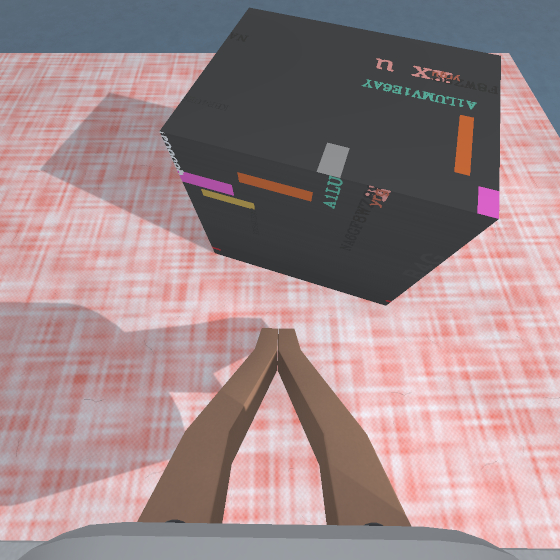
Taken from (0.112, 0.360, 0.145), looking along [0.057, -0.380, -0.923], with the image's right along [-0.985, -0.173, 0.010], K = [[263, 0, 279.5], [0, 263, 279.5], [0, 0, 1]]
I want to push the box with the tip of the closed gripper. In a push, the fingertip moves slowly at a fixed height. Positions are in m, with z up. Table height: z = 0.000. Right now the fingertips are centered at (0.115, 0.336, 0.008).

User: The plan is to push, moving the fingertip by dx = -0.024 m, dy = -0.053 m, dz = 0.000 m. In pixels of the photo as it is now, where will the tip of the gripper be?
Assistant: (334, 256)

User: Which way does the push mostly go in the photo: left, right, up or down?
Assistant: up

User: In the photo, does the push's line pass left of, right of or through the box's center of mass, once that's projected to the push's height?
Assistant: Right of it

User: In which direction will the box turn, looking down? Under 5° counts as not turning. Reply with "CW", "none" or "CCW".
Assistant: CCW

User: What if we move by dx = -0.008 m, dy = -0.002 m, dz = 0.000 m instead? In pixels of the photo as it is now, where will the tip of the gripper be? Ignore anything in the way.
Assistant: (294, 337)

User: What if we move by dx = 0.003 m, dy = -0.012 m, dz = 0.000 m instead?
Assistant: (275, 314)
